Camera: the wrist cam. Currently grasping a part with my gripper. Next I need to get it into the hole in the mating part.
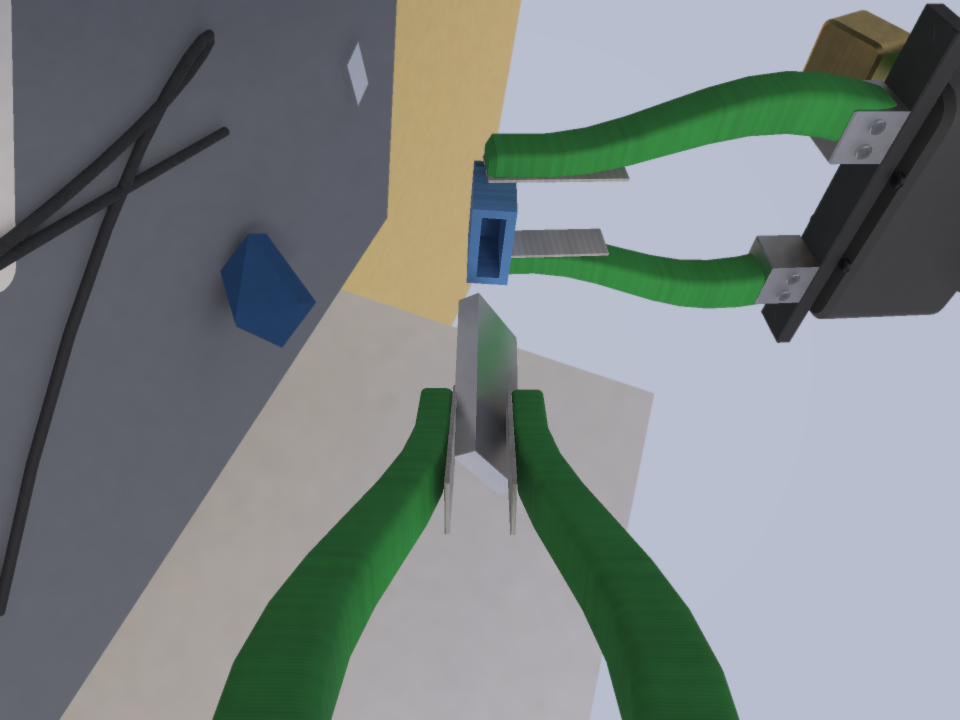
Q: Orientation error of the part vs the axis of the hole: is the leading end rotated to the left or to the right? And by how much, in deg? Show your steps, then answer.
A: Leading end at (488, 319)
30 mm back along its center line: (487, 412)
If it were straight, that would be at (488, 408)
The difference has a component of 0.5 px to the left
At about 4.08 px/mm, that's 0.5 / 4.08 = 0.1 mm
Its back end leans asin(0.1 / 30) = 0° that way
Final answer: 0°
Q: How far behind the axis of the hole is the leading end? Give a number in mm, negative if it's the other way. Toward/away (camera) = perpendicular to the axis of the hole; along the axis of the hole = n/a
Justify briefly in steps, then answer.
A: Leading end at (488, 319), hole at (490, 249)
Gap along the axis ≈ 22.1 mm
Pushed straight in, it lands at (488, 263)
Its miss has a component of 14.6 px away from the viewer
Scale that way ≈ 2.62 px/mm
Offset = 14.6 / 2.62 = 5.6 mm
Final answer: +5.6
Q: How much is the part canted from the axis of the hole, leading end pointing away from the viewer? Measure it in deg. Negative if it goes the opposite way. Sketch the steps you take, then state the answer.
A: If it were straight, the part would be seen about 47° from end-on
It's seen about 50° from end-on
Its back end leans 50 - 47 = 3° away from the viewer, so its leading end points toward the viewer
Final answer: -3
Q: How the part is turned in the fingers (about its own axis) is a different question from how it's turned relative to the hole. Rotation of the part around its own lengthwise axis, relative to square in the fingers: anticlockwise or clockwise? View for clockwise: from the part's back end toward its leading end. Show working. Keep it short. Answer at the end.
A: Across its leading end, its midline runs from (478, 322) to (498, 315)
Square in the fingers, that would run from (477, 318) to (499, 319)
So it's rolled about 30° anticlockwise
Final answer: anticlockwise
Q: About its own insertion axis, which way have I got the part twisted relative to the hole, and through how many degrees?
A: Counterclockwise, through 34 degrees.
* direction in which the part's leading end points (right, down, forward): [0.01, -0.80, 0.60]
